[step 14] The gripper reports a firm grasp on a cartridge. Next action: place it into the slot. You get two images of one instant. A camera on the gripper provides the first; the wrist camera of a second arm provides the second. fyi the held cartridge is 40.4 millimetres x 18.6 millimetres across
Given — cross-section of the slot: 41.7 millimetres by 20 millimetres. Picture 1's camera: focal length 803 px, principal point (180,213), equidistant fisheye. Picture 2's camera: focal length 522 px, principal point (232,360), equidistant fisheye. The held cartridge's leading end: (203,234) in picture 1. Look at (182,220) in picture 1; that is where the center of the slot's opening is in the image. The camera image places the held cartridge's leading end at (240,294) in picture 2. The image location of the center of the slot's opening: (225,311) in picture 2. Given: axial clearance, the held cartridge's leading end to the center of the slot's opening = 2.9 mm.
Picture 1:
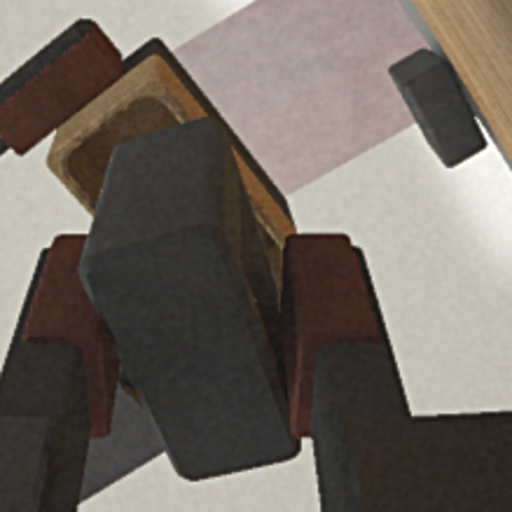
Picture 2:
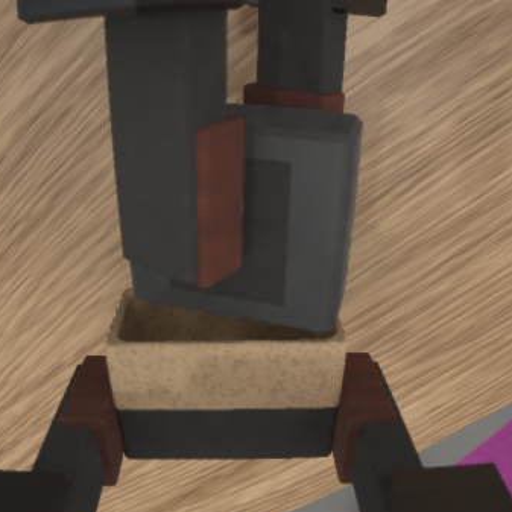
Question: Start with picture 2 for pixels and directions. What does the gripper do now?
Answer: Swing the cartridge's tail end 5° to the far side, pivoting on its leading end. Twist it 18° counterclockwise, as seen from its tail end. Move the cartridge 3.0 mm left and 2.0 mm to the near side. Then push it straight in.
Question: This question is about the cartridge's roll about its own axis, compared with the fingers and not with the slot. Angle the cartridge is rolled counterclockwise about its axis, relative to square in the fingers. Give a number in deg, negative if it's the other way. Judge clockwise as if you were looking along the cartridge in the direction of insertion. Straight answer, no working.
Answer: 18
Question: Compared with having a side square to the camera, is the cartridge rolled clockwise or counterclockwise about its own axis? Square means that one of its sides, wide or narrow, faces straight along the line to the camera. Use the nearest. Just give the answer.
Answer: Clockwise
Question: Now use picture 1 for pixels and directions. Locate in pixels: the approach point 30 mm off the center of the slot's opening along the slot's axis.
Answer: (187,315)
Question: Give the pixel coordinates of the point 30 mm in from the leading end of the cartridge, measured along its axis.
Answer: (199,343)
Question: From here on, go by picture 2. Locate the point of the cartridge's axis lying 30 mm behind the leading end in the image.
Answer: (240,149)
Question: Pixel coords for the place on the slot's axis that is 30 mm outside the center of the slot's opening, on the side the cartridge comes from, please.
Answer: (222,164)
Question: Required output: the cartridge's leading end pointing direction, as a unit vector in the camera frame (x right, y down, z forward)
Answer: [0.01, 0.77, 0.63]
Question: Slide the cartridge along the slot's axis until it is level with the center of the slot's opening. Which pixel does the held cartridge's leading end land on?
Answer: (240,306)
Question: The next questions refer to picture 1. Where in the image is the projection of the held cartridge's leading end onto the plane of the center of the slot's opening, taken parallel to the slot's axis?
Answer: (202,226)
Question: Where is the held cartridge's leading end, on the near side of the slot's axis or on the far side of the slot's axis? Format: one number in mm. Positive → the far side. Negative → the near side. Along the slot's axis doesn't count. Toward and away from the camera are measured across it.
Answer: 1.5
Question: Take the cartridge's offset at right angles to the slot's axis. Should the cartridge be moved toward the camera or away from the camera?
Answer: toward the camera
